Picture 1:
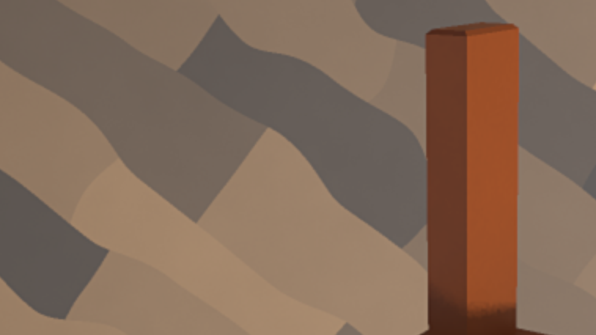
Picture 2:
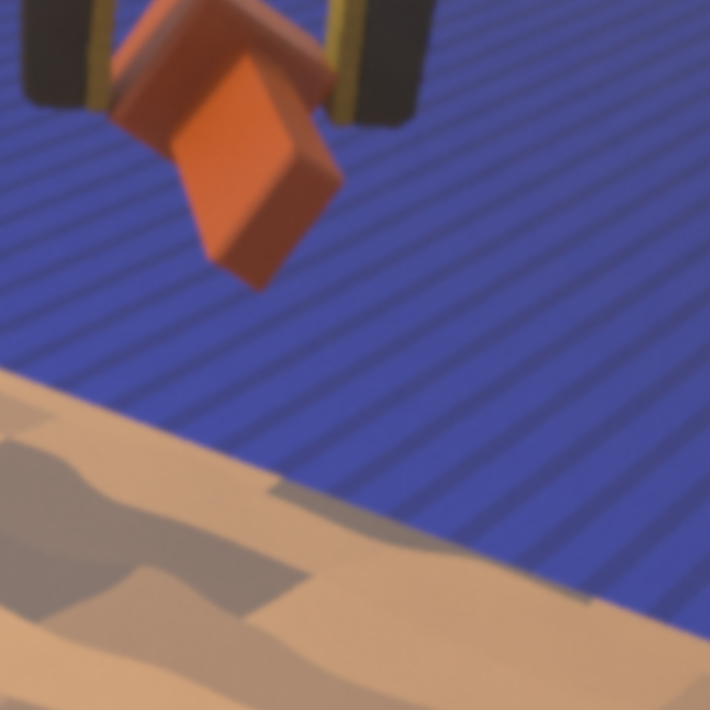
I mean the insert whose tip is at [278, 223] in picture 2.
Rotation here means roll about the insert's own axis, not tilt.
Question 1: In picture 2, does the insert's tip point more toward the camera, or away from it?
Toward
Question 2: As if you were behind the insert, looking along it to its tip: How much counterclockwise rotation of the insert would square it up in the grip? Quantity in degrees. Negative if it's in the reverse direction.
-31.0
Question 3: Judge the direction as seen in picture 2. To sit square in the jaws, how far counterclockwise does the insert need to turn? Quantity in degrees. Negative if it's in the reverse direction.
31.0
